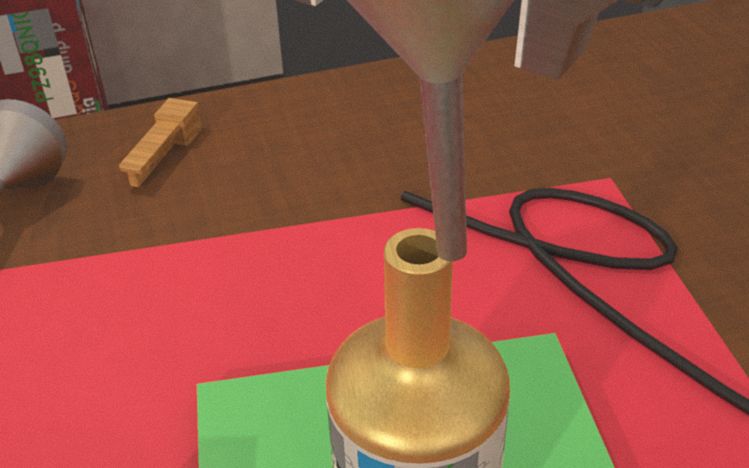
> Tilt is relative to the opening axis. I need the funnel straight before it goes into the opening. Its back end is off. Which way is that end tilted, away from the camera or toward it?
Away from the camera.
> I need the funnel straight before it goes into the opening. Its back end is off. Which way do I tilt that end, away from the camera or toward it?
Toward the camera.
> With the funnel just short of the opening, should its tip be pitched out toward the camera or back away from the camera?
Back away from the camera
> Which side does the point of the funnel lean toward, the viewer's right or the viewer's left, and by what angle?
The viewer's right, 5°
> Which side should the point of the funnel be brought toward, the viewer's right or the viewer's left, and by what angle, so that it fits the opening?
The viewer's left, 5°
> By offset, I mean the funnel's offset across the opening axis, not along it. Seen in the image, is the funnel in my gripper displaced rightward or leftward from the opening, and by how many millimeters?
Rightward, 8.6 mm
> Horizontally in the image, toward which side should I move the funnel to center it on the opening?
The left.
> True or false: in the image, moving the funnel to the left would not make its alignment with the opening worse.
True
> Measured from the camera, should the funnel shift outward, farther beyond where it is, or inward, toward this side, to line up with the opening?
Outward
